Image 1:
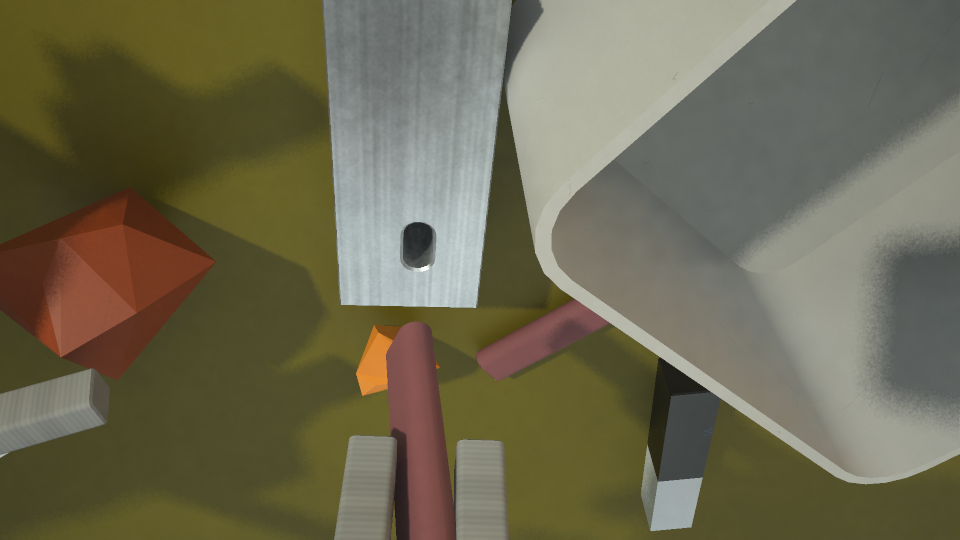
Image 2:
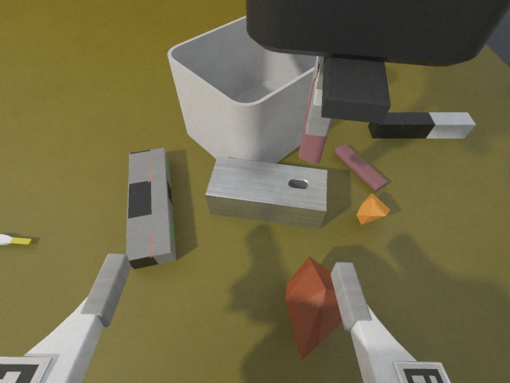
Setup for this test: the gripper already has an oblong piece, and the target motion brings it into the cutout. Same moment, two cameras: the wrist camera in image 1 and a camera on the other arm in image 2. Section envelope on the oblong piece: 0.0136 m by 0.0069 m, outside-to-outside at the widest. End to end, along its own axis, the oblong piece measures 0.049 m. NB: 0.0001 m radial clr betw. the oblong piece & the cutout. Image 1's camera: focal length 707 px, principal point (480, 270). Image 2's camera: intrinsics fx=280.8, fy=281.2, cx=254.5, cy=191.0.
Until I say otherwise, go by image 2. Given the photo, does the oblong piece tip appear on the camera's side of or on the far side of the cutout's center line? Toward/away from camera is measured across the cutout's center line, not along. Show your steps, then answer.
Image 2: leading end at (309, 158), cutout at (298, 183)
Image 1: leading end at (408, 342), cutout at (418, 247)
Let g be the gap along the axis, d the offset away from image 2's camera, and s the offset to the right in image 2
s ≈ 3.0 mm
In image 2 it looks 16.0 mm out along the axis: 0.61 g + 0.79 d - 0.01 s = 16.0
In image 1 it looks -1.7 mm across the axis (right is positive): 0.99 d - 0.13 s = -1.7
Solving: g = 28.0 mm, d = -1.3 mm
So: Camera's side
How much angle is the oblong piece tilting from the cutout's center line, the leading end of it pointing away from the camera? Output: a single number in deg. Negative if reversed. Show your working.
If it were straight, the oblong piece would be seen about 43° from end-on
It's seen about 48° from end-on
Its rear end leans 48 - 43 = 5° away from the camera, so its leading end points towards the camera
So: -5
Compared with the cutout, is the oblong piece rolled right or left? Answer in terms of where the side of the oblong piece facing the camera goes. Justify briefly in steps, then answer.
Across its leading end, its midline runs from (299, 154) to (318, 162)
Matched to the cutout, that would run from (298, 157) to (319, 159)
So it's rolled about 22° left
So: Left
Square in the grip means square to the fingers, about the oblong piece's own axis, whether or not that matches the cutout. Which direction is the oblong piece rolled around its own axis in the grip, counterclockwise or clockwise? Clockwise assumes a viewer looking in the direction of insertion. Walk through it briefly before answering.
Across its leading end, its midline runs from (299, 154) to (318, 162)
Square in the fingers, that would run from (298, 157) to (319, 159)
So it's rolled about 22° clockwise
So: Clockwise
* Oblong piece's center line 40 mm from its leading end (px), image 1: (424, 518)
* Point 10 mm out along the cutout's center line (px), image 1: (417, 275)
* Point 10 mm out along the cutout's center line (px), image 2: (300, 174)
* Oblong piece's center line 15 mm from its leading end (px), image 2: (313, 138)
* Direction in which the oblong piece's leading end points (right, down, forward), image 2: [-0.02, 0.64, 0.77]
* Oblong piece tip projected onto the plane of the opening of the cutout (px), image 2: (302, 186)
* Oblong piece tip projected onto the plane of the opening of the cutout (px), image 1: (410, 256)
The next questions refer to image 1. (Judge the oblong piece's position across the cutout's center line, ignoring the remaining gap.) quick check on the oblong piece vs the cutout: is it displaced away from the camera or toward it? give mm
away from the camera, 2.9 mm
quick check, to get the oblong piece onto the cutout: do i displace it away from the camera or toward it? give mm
toward the camera, 2.9 mm
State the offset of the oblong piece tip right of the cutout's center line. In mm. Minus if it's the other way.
-1.7
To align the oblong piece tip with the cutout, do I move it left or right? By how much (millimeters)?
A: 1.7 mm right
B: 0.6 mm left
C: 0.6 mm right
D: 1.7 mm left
A
